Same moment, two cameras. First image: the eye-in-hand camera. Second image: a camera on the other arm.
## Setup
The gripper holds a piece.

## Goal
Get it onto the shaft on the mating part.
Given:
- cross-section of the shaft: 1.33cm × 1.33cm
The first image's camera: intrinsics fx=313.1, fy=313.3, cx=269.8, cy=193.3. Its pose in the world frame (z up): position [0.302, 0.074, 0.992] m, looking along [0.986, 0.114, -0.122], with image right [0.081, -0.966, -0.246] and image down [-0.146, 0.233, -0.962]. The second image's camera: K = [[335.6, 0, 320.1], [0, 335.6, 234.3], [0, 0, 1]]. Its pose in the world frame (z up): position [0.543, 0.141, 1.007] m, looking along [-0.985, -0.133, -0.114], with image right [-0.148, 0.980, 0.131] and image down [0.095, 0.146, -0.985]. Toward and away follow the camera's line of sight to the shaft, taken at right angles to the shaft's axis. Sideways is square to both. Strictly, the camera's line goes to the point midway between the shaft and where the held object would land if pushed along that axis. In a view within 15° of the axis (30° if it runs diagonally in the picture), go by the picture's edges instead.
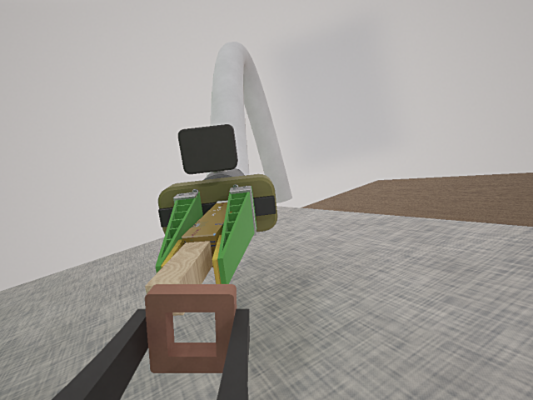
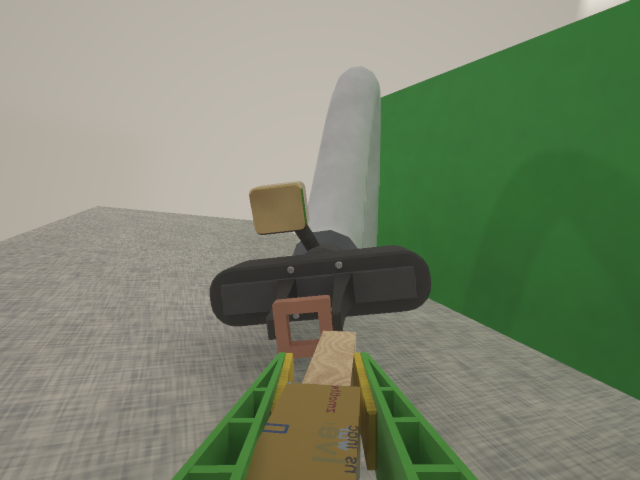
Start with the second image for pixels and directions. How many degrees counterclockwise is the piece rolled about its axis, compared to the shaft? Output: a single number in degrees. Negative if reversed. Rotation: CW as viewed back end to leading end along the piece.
-6
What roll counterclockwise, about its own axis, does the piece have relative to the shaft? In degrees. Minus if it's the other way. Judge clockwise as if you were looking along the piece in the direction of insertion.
-6
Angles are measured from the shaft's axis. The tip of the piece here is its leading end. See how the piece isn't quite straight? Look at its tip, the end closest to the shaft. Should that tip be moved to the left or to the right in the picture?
Left
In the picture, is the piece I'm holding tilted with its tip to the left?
No
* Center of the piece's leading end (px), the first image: [196, 321]
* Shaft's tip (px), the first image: [162, 303]
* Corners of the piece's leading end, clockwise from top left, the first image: [152, 283], [236, 283], [237, 358], [157, 358]
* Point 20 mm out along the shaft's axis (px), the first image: [136, 337]
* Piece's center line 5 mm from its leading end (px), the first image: [192, 331]
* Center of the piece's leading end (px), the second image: [303, 329]
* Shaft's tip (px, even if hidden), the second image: [340, 345]
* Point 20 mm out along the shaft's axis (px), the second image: [343, 329]
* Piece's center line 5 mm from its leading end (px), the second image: [304, 325]
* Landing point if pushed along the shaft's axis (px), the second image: [296, 341]
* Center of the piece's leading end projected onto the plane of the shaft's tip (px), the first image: [208, 297]
